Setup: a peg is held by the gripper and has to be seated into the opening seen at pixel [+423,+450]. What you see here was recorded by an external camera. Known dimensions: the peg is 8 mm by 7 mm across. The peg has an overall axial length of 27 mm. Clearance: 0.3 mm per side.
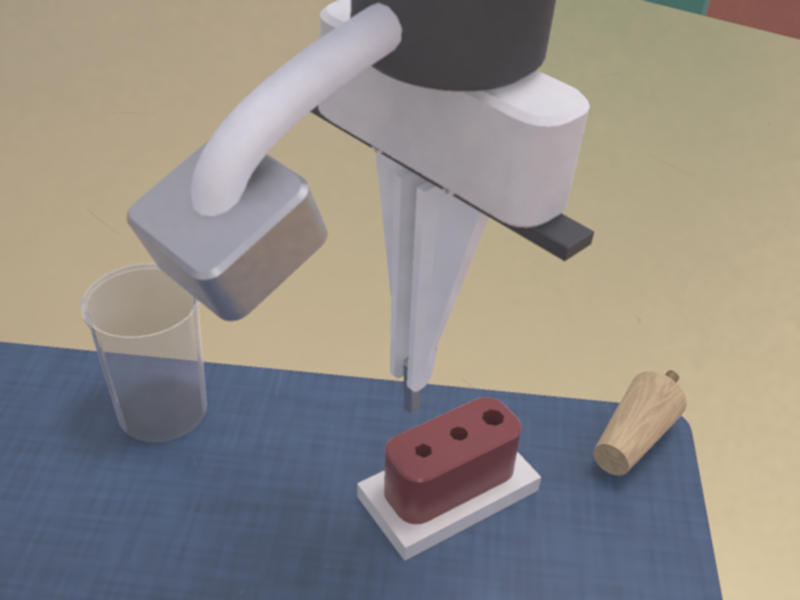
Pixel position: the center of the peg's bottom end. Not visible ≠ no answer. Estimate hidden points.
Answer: (412, 406)
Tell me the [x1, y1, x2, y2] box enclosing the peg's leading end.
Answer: [404, 400, 420, 413]
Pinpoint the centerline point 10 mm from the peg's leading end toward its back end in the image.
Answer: (412, 390)
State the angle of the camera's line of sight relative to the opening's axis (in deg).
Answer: 41°
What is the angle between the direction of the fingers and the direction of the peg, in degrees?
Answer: 5°
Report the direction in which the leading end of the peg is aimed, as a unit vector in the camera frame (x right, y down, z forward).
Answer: [0.02, 0.76, 0.65]
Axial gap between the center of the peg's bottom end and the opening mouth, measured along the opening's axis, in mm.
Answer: 33.1 mm
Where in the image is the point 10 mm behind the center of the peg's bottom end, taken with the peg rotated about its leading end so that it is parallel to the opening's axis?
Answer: (413, 390)
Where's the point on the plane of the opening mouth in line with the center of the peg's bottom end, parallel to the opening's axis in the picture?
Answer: (409, 456)
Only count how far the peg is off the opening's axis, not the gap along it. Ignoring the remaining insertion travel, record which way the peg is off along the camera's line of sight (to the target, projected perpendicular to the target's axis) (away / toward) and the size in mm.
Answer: Toward, 4.4 mm
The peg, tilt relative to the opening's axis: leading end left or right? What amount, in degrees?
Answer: Right, 3°
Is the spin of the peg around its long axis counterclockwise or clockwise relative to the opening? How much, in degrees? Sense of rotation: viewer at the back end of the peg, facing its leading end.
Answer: Clockwise, 7°
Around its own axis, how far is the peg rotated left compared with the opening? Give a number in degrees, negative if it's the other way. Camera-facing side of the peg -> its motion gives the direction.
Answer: 7
